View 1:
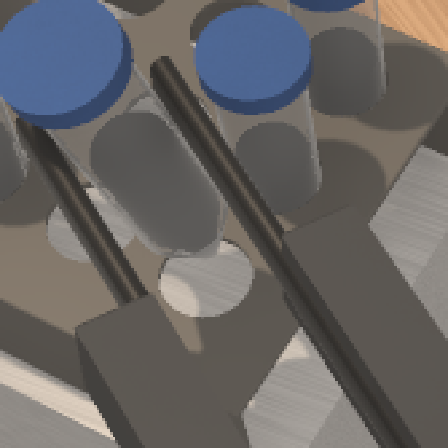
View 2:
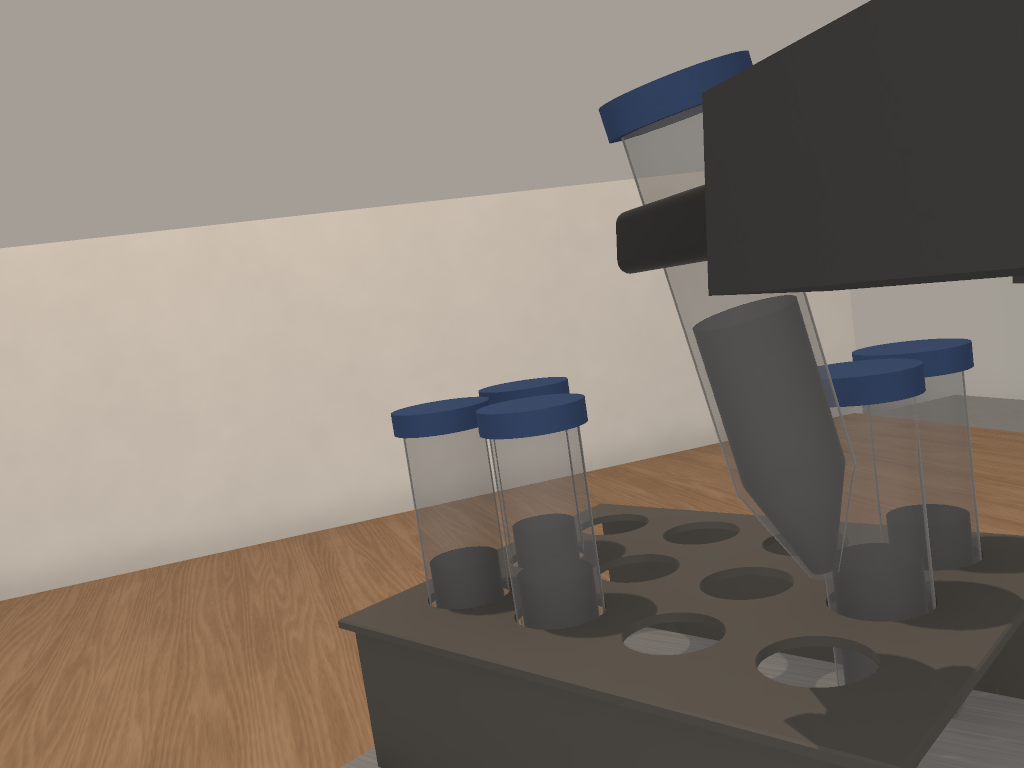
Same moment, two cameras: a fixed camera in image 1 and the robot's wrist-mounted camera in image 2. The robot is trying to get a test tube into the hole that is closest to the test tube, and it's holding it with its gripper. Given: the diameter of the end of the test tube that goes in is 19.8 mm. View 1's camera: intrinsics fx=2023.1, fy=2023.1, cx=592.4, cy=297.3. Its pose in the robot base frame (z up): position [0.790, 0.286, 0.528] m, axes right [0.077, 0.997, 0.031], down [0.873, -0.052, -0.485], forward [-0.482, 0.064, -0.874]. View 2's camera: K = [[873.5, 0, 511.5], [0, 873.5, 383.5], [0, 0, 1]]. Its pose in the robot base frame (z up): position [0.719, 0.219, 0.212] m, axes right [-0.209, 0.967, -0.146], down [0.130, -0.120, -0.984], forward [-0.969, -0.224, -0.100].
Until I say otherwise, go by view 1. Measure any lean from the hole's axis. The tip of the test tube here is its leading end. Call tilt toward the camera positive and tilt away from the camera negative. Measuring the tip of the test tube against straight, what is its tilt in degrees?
-3.5°
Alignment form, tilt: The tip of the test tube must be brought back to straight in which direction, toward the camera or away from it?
The tip must be brought back 3.5° toward the camera.
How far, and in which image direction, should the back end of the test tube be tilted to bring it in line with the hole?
11.3° to the right
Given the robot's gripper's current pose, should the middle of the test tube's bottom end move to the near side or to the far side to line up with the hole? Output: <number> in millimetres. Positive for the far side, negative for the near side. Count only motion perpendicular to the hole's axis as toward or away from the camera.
+3.3
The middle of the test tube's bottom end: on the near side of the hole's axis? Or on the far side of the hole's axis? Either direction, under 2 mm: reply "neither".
Near side
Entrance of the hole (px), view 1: [205, 275]
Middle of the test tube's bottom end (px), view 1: [208, 247]
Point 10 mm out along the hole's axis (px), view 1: [199, 252]
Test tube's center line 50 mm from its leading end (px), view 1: [125, 141]
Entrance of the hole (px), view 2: [815, 660]
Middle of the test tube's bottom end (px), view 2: [824, 572]
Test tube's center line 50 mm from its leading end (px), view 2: [737, 291]
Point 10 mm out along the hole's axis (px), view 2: [809, 605]
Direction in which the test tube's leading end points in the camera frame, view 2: [0.33, 0.93, 0.16]
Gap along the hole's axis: 16.6 mm
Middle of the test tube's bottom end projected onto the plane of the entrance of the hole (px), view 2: [834, 666]
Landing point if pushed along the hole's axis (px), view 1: [218, 286]
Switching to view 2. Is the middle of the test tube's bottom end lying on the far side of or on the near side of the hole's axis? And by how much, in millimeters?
Near side, 2.5 mm
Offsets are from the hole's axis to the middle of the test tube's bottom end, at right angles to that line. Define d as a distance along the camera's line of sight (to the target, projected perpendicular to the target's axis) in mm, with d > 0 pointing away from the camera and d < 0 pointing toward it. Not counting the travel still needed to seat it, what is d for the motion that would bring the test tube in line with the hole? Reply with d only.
2.5
